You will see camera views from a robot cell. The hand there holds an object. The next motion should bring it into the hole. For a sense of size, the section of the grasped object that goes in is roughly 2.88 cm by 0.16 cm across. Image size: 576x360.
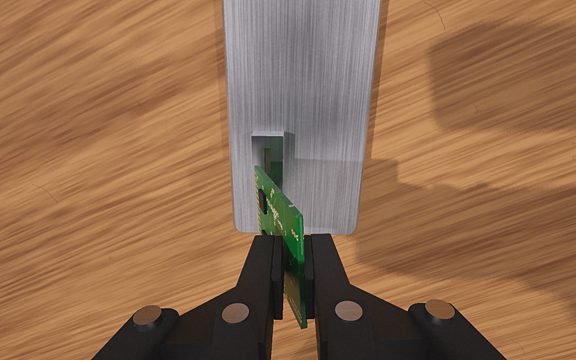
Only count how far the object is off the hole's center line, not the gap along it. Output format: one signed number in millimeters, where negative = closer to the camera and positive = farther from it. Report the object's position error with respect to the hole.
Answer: 4
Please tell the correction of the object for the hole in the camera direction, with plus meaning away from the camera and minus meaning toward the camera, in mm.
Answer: -4 mm
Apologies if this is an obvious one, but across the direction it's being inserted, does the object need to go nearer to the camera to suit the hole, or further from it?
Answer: nearer
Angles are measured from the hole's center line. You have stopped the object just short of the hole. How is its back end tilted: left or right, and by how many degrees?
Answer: Right, 16°
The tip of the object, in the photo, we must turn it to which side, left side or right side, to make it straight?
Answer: right
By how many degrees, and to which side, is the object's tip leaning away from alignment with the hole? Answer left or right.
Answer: 16 degrees, left
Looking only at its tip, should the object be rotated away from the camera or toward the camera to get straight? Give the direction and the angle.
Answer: Toward the camera, 9°
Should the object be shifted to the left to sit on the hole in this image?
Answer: No
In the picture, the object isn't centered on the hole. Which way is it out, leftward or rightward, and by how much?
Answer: Leftward, 2 mm
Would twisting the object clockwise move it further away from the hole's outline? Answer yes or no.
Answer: No
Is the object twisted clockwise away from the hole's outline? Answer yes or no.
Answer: No
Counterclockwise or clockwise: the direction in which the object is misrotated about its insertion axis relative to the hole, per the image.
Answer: counterclockwise
